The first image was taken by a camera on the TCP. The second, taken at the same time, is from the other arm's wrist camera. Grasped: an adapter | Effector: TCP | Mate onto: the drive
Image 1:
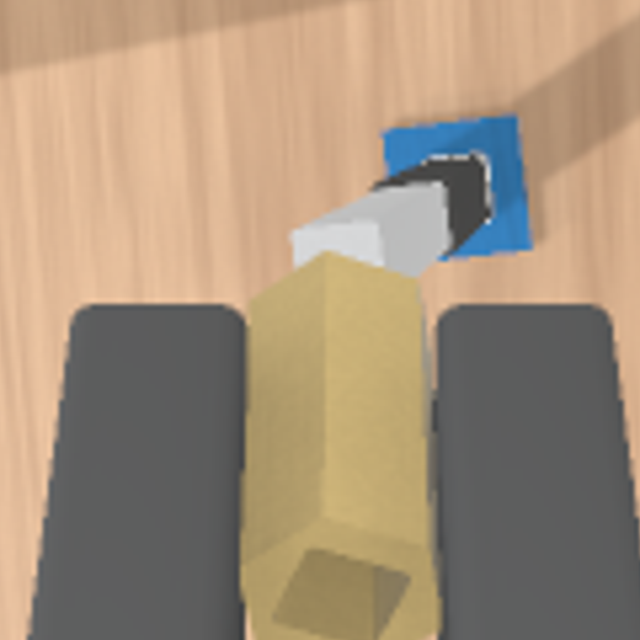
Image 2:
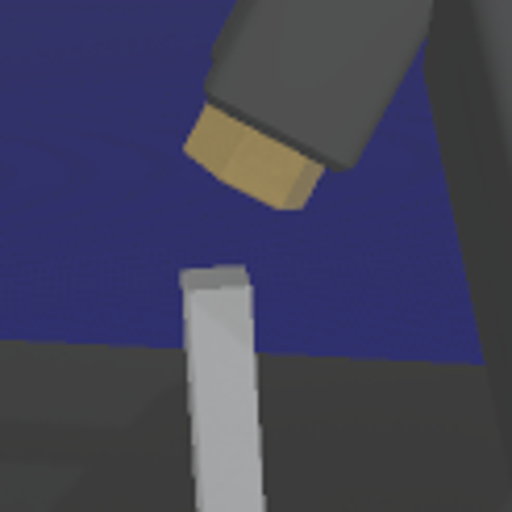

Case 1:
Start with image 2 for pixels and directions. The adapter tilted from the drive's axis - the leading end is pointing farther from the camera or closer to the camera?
Closer
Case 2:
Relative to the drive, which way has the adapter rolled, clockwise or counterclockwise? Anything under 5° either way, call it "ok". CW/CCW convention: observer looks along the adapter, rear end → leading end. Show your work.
Across its leading end, its midline runs from [193, 151] to [290, 210]
Matched to the drive, that would run from [190, 154] to [293, 206]
So it's rolled about 30° clockwise
Answer: Clockwise
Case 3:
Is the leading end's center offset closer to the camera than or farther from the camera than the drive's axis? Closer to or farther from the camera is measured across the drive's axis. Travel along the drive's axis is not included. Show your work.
Leading end at [241, 180], drive at [215, 278]
Gap along the axis ≈ 9.5 mm
Pushed straight on, it lands at [247, 272]
Its miss has a component of 4.1 px farther from the camera
Scale that way ≈ 3.34 px/mm
Offset = 4.1 / 3.34 = 1.2 mm
Answer: Farther
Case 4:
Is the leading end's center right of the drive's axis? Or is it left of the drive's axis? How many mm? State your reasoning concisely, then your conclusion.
Leading end at [241, 180], drive at [215, 278]
Gap along the axis ≈ 9.5 mm
Pushed straight on, it lands at [247, 272]
Its miss has a component of 32.1 px right
Scale that way ≈ 10.13 px/mm
Offset = 32.1 / 10.13 = 3.2 mm
Answer: 3.2 mm right
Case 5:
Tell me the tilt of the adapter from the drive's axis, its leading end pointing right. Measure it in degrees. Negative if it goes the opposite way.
-31
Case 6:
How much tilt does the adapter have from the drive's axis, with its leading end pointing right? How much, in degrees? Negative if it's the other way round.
-31
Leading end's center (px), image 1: [341, 326]
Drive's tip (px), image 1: [339, 268]
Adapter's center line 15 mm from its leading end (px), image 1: [341, 469]
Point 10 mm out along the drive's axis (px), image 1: [321, 281]
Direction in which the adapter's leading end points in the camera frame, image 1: [0.00, -0.66, 0.76]
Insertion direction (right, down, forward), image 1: [0.12, -0.17, 0.98]
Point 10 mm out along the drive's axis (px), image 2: [209, 180]
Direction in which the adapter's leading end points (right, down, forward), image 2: [-0.45, 0.87, 0.17]
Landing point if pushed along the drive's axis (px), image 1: [357, 312]
